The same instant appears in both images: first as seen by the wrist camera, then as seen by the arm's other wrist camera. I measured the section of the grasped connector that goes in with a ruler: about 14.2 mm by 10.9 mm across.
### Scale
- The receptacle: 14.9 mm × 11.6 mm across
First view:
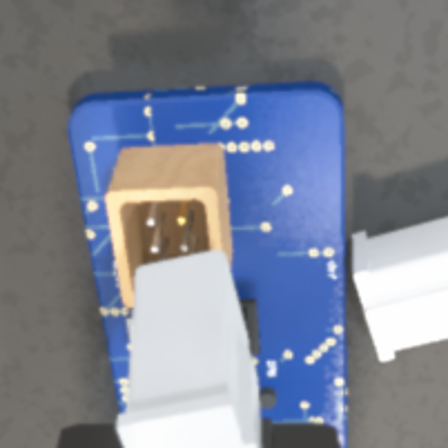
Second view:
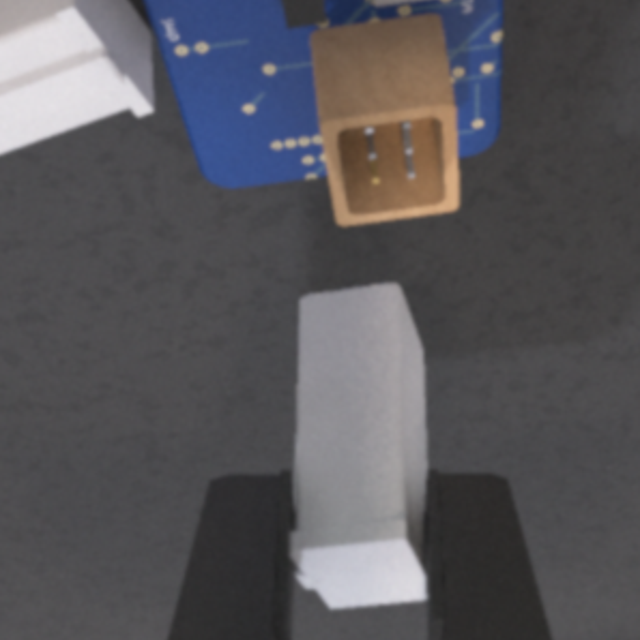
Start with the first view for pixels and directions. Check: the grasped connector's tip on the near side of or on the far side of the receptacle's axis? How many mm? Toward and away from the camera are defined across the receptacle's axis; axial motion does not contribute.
4 mm to the near side
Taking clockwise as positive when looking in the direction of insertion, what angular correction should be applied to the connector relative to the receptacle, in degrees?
8.4°
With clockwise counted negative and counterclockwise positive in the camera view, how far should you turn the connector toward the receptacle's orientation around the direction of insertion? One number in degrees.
-8.4°
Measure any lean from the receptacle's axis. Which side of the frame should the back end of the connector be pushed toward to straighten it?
Left
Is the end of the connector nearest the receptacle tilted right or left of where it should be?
left
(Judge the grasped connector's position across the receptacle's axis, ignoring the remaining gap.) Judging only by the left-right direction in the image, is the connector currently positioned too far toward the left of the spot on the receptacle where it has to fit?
No
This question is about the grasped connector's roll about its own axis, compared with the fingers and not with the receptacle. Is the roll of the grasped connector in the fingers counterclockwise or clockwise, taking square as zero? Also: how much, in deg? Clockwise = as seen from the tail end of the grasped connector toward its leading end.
13.8 degrees counterclockwise
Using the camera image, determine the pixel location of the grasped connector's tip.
(193, 305)
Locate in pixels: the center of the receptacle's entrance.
(167, 250)
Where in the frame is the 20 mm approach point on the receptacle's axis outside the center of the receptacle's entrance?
(150, 334)
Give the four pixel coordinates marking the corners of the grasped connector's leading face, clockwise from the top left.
(133, 266), (223, 246), (249, 342), (165, 359)
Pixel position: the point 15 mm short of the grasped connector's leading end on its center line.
(193, 383)
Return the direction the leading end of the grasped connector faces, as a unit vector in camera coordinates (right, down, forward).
[-0.02, -0.69, 0.72]
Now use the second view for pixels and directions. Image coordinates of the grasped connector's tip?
(363, 325)
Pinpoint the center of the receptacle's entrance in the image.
(393, 168)
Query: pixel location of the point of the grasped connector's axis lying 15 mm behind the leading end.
(364, 445)
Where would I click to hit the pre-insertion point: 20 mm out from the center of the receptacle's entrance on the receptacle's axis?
(413, 318)
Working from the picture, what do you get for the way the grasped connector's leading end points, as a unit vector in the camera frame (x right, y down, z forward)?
[-0.01, -0.91, 0.41]
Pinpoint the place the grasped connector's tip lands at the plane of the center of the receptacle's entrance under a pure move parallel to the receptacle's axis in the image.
(347, 191)
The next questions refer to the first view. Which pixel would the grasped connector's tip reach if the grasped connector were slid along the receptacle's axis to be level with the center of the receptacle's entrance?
(205, 230)
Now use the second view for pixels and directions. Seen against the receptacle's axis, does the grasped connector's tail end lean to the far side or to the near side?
near side
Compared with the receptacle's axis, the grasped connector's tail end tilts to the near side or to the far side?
near side
